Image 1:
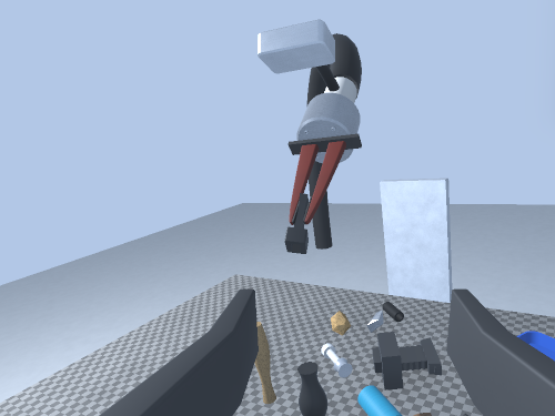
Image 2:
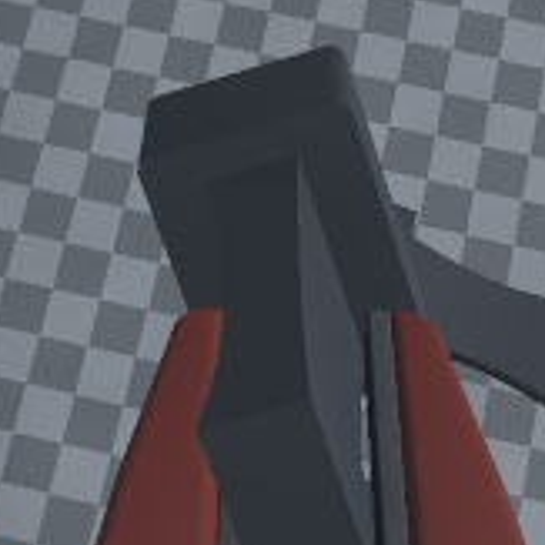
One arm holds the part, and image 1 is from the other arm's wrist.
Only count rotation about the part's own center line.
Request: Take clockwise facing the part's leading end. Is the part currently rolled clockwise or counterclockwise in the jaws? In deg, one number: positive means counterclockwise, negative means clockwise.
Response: -19

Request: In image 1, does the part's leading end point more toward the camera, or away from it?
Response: toward
